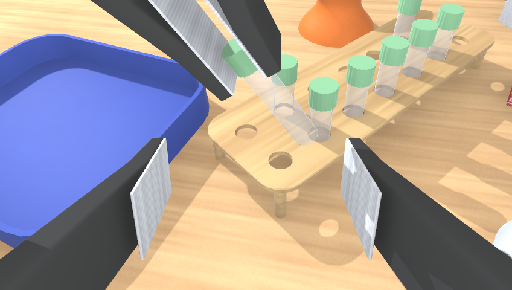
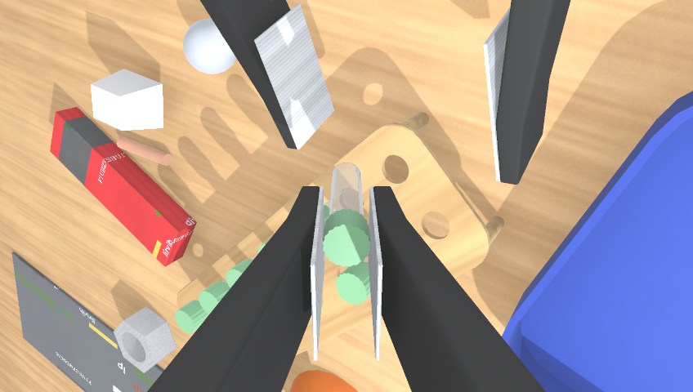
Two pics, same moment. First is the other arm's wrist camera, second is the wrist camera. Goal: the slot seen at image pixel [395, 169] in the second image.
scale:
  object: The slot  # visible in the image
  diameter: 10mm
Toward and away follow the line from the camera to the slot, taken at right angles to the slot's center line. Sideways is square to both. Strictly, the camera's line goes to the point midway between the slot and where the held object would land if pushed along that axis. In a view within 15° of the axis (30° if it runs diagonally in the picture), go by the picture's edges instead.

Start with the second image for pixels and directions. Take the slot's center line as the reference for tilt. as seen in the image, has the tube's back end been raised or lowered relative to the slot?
it's been lowered.
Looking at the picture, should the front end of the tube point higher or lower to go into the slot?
lower
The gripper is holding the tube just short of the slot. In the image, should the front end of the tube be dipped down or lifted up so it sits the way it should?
down
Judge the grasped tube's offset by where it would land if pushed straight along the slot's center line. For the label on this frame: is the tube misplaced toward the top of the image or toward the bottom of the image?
Top
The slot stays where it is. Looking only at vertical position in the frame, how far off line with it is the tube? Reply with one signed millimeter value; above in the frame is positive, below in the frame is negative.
+7.1 mm
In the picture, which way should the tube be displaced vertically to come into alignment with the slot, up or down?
Down
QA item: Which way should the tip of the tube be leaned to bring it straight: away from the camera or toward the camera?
The tip should be leaned 25° toward the camera.
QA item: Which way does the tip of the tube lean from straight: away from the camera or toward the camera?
The tip leans 25° away from the camera.
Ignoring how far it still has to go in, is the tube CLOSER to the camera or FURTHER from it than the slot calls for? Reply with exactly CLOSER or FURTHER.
FURTHER
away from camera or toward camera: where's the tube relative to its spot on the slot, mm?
away from camera, 7.8 mm
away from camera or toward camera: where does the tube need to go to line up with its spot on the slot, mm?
toward camera, 7.8 mm
